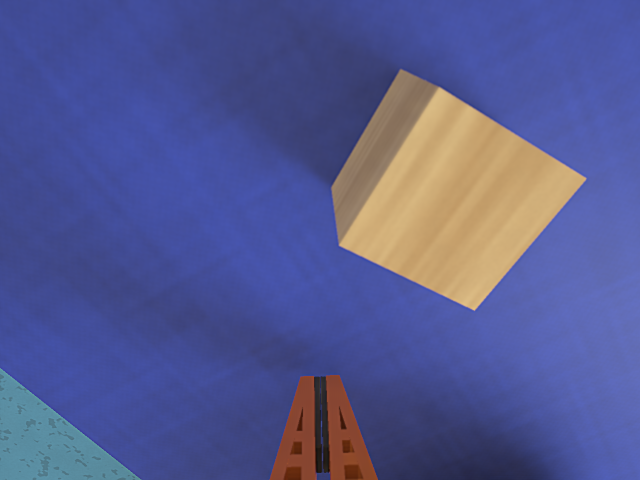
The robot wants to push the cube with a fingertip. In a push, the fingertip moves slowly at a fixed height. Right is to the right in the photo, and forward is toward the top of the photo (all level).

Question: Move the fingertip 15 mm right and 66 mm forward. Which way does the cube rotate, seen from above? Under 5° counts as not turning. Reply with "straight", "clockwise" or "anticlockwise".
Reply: clockwise

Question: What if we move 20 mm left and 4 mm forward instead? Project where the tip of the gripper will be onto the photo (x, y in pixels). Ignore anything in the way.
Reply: (253, 378)

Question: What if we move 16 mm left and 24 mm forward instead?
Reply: (263, 324)

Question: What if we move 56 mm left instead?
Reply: (133, 391)
